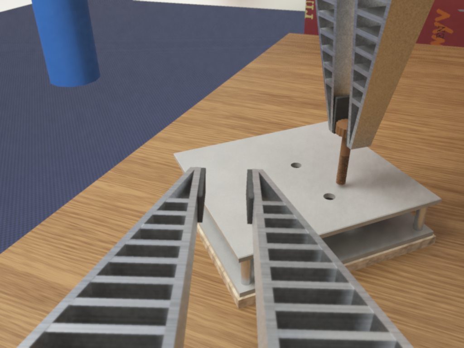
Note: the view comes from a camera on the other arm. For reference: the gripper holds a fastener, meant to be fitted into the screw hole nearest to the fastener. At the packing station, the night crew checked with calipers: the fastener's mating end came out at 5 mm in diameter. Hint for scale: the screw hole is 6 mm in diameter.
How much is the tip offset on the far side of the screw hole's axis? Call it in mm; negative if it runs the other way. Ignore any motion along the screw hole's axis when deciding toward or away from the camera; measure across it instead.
10.7
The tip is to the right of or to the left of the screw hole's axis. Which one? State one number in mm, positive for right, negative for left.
4.8
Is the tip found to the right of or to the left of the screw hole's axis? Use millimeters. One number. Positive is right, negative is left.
4.8
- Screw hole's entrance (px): [329, 196]
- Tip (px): [340, 182]
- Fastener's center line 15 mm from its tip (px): [344, 157]
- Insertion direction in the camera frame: [0.03, 0.86, 0.52]
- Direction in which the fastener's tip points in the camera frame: [0.01, 0.83, 0.56]
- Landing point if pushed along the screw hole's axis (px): [340, 186]
